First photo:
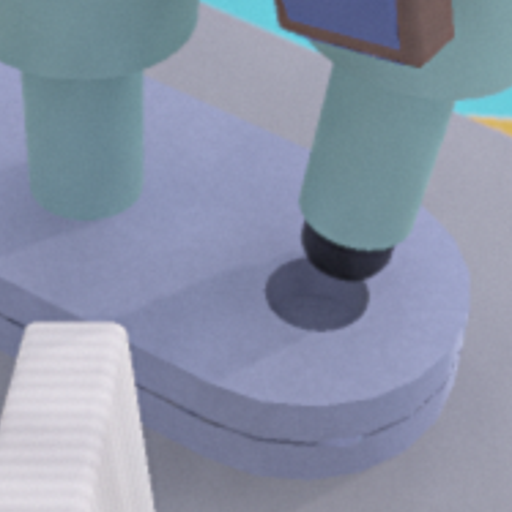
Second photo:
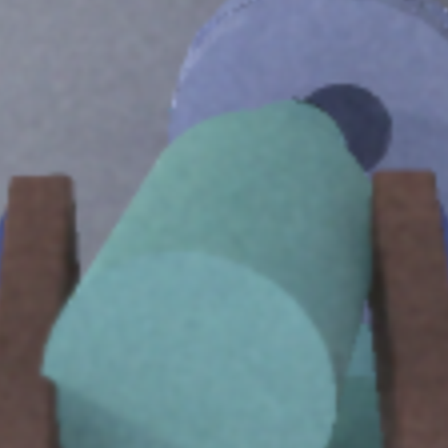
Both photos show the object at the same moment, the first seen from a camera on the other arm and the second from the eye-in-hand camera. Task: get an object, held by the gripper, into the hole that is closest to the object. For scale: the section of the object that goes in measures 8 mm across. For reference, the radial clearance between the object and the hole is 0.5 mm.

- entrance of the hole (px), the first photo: (317, 293)
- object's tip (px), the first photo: (343, 253)
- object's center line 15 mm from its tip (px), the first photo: (384, 117)
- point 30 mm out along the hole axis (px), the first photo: (350, 2)
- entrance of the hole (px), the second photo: (341, 131)
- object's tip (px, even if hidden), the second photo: (298, 139)
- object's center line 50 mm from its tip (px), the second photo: (204, 354)
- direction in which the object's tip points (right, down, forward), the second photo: [0.14, -0.36, 0.92]
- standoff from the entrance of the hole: 1.8 mm
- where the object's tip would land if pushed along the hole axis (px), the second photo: (298, 132)
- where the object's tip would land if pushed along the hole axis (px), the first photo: (341, 268)
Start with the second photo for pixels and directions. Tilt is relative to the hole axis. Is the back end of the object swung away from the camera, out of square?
No
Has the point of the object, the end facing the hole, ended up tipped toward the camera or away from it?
Away from it
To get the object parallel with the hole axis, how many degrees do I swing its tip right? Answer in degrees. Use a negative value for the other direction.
-6
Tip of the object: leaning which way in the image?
Right
